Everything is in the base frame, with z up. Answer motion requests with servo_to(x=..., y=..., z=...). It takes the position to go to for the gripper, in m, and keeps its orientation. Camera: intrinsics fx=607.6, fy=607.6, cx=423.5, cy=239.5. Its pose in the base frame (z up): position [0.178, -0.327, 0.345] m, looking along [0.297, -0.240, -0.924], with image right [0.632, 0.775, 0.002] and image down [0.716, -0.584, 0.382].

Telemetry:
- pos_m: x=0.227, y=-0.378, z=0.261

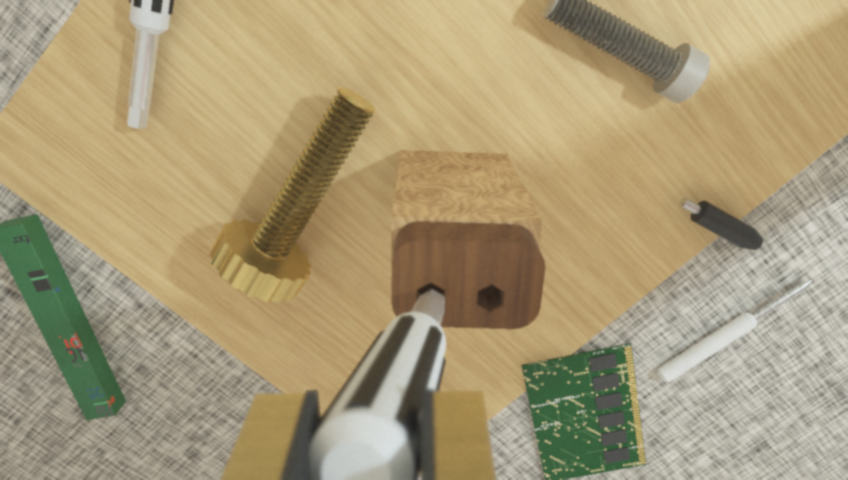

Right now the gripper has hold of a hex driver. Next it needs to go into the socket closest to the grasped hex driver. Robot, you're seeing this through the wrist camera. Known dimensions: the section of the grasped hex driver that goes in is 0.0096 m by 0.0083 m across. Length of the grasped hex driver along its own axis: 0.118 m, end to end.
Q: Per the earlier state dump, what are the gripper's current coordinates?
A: x=0.227, y=-0.378, z=0.261
